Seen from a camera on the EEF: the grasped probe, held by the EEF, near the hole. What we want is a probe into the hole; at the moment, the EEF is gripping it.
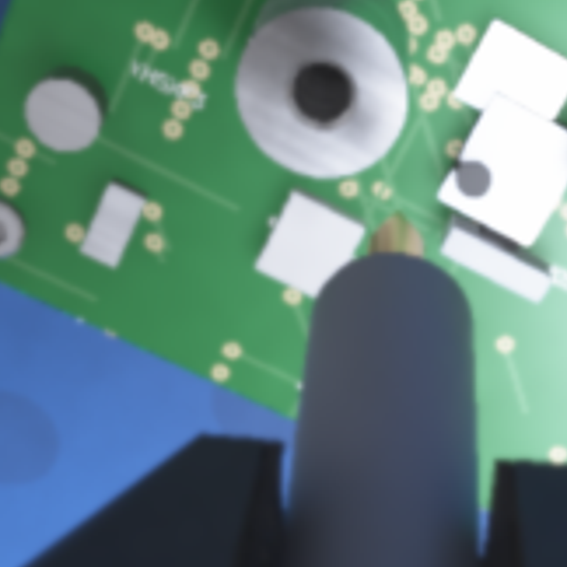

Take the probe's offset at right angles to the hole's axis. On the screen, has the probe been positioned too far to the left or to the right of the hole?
It has been positioned too far to the right.

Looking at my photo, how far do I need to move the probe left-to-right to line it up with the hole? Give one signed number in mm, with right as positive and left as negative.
-7 mm

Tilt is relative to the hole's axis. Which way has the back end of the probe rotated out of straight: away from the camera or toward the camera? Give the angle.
Away from the camera, 3°

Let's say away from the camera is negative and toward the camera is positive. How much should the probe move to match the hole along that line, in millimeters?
+6 mm

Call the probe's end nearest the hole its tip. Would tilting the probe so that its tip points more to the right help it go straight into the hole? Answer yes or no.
yes

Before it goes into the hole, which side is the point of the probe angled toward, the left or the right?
It's angled toward the left.

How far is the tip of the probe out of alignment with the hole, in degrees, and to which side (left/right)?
2 degrees, left
